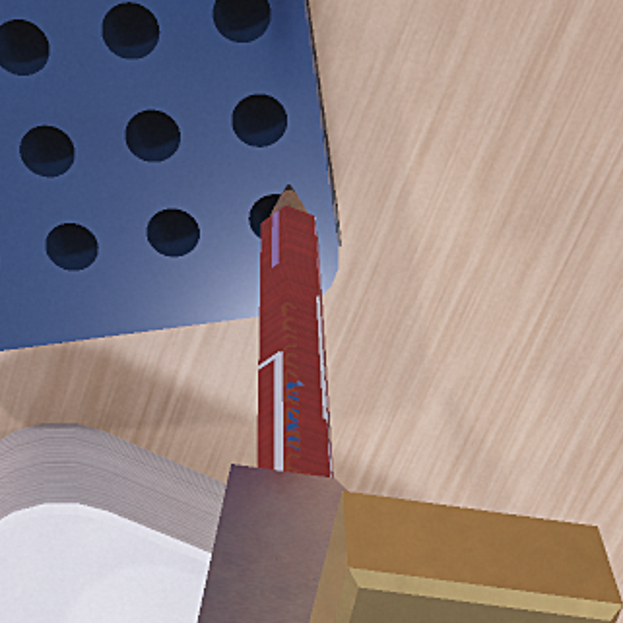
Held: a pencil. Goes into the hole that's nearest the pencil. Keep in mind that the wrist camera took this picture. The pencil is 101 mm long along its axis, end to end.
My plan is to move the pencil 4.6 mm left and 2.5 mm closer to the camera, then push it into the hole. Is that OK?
Yes. It's already straight, so go ahead.

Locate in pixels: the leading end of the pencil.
(288, 187)

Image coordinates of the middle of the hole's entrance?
(259, 120)

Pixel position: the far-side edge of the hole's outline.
(259, 147)

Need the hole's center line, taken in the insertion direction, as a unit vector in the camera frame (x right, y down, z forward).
[0.00, -0.53, 0.85]

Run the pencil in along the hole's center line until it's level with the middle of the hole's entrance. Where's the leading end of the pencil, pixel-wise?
(287, 135)
